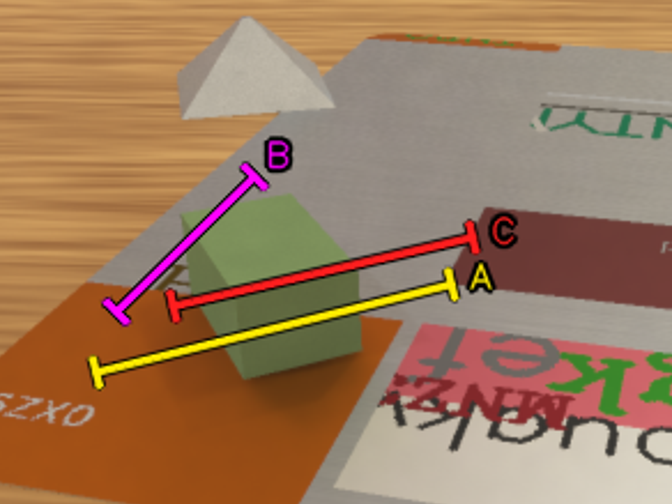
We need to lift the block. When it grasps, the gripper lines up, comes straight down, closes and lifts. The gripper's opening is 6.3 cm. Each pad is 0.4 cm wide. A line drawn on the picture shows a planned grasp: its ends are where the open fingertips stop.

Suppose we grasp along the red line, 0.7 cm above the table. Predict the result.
It's held firmly, and lifts cleanly.
